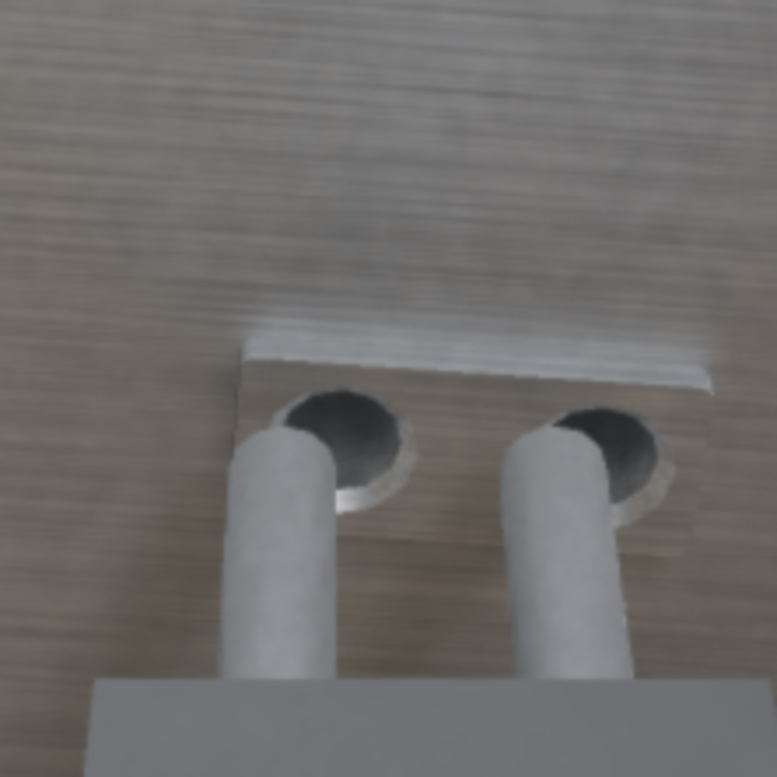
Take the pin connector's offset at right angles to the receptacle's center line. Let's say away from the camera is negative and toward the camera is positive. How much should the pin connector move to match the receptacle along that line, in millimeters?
-3.1 mm

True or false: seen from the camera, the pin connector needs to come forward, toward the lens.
False

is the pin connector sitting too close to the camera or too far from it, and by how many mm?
too close to the camera, 3.1 mm

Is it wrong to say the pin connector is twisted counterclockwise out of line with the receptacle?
No

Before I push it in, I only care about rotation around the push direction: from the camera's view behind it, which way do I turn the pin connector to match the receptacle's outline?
Clockwise

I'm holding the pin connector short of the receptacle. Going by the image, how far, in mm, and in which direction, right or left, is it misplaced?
2.3 mm, left

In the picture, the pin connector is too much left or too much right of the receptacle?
Too much left
